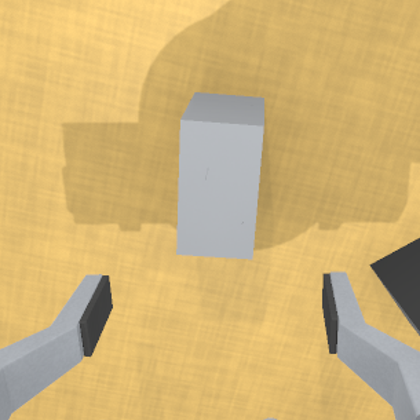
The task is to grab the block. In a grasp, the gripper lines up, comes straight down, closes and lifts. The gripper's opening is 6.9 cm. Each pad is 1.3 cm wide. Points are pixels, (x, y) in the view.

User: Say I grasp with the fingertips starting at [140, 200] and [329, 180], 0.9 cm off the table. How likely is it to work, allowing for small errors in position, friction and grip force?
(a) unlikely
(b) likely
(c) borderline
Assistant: b
